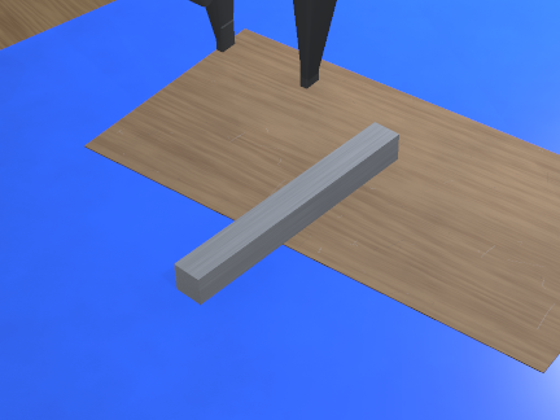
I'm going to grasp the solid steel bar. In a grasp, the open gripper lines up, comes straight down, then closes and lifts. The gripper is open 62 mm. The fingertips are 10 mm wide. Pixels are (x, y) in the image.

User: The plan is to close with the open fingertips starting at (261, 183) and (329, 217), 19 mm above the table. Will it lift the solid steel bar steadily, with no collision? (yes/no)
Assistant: yes
